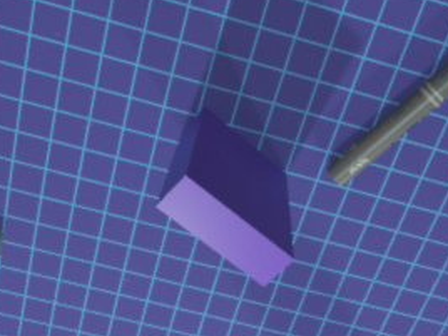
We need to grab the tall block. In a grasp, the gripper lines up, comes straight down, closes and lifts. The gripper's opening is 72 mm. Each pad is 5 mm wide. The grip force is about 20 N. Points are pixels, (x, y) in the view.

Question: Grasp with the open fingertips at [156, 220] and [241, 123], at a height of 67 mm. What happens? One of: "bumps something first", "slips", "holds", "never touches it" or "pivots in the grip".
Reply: holds
